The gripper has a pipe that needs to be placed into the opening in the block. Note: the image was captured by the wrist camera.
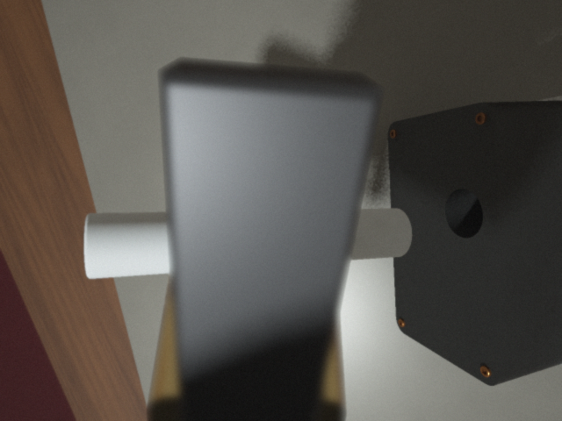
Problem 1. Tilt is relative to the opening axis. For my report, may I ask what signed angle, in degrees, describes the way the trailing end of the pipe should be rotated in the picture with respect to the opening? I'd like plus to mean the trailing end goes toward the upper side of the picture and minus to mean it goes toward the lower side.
-5°

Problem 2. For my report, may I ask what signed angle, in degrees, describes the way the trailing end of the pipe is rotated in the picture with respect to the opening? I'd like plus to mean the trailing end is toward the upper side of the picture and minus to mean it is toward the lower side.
+5°

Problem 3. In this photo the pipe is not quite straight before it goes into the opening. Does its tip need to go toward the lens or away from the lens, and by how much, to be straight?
Toward the lens, 3°

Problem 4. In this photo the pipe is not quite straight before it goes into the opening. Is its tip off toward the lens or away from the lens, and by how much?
Away from the lens, 3°

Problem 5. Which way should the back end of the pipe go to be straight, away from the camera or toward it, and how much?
Away from the camera, 3 degrees.

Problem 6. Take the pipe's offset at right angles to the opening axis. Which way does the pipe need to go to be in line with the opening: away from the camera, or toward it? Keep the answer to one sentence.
It needs to go away from the camera.

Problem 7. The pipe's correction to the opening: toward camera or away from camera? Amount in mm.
Away from camera, 3.8 mm.

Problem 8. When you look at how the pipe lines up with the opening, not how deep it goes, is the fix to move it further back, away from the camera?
Yes

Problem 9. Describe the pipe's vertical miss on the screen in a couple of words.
Too far down

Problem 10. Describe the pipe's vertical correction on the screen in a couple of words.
Move it up
